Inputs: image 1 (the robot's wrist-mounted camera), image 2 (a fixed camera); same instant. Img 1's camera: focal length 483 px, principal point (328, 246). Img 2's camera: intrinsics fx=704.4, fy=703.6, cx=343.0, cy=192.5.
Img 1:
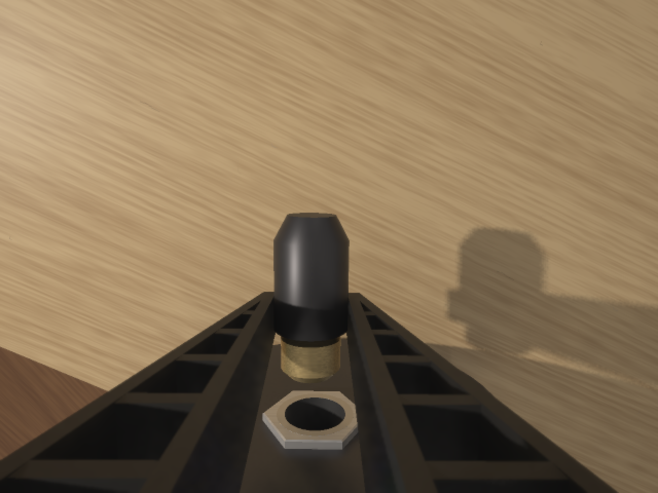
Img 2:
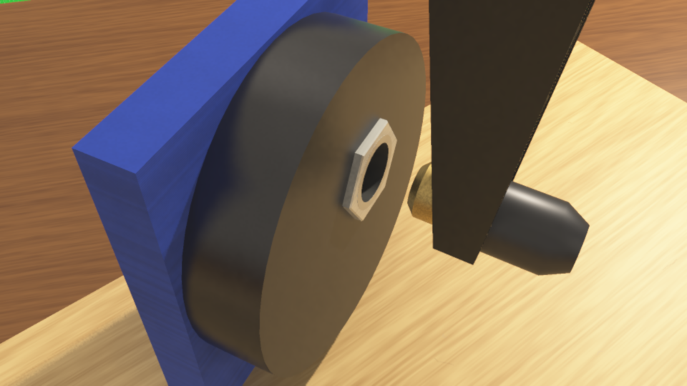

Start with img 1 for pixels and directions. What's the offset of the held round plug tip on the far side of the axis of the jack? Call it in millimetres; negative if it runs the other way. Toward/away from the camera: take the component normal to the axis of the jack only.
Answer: 0.9
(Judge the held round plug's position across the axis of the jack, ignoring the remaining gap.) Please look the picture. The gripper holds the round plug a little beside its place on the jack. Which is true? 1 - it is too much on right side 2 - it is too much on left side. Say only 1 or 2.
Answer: 2
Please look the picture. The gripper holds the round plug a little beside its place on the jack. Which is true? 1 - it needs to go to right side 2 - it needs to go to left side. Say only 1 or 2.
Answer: 1
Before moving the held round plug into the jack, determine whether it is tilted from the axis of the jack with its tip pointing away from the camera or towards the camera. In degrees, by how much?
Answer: towards, 3°
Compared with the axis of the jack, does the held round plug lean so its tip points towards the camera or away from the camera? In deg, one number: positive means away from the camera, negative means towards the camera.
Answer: -3
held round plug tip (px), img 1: (310, 374)
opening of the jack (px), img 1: (315, 413)
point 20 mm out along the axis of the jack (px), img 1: (315, 350)
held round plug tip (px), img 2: (416, 185)
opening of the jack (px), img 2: (375, 172)
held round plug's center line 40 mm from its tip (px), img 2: (554, 239)
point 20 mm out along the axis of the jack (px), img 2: (440, 195)
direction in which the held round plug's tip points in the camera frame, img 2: [-0.89, -0.36, 0.28]
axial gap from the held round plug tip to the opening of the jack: 12.1 mm
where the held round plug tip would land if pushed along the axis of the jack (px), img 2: (377, 171)
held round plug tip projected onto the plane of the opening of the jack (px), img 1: (310, 411)
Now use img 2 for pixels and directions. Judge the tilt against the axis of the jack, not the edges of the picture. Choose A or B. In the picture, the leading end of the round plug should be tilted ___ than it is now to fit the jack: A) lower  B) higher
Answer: A
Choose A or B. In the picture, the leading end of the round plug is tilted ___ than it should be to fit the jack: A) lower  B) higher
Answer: B
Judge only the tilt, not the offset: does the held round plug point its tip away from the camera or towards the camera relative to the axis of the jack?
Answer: towards
